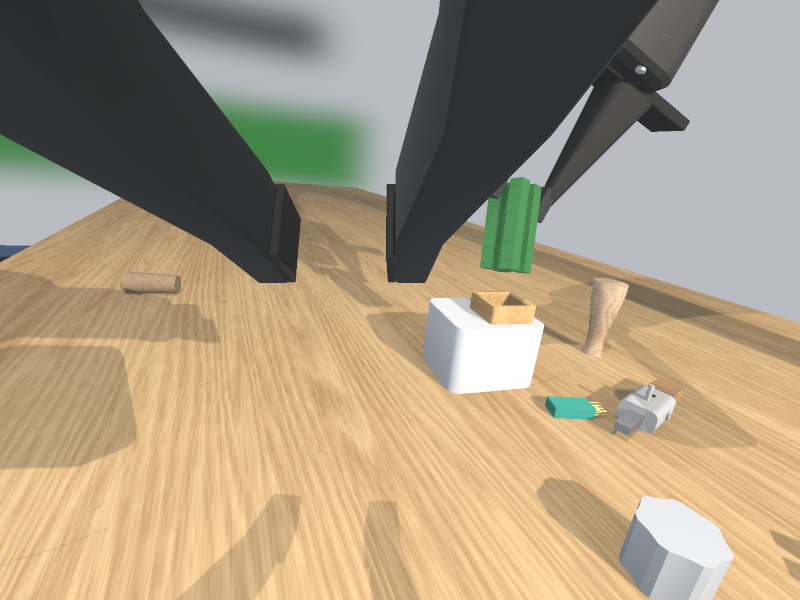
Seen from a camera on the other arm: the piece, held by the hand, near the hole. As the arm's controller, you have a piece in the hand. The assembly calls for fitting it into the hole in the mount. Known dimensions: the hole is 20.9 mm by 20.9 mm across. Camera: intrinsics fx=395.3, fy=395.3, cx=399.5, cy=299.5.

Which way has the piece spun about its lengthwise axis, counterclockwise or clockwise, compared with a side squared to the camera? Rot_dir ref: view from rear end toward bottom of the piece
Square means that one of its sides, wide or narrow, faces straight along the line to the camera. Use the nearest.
clockwise
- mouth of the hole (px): (503, 298)

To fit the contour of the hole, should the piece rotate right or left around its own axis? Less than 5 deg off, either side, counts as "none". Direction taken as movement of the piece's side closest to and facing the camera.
left
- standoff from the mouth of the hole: 18 mm
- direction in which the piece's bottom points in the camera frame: [-0.12, 0.99, 0.02]
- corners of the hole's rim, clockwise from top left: (478, 292), (509, 292), (529, 304), (496, 305)

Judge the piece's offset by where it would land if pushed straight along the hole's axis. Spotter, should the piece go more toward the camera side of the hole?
No

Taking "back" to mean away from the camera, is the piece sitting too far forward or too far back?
too far forward

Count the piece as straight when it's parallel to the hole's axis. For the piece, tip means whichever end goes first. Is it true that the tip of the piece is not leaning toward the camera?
No

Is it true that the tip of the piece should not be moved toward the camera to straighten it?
Yes

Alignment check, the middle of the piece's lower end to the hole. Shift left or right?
right

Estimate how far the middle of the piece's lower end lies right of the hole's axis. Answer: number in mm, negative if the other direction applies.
-2
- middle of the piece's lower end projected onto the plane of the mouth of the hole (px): (499, 300)
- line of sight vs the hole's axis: 73 deg
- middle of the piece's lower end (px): (505, 270)

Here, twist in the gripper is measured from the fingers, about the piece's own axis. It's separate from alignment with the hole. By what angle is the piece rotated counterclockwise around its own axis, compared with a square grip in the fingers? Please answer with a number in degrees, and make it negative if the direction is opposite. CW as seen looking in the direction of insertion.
21

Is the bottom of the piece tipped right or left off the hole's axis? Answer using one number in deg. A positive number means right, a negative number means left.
3
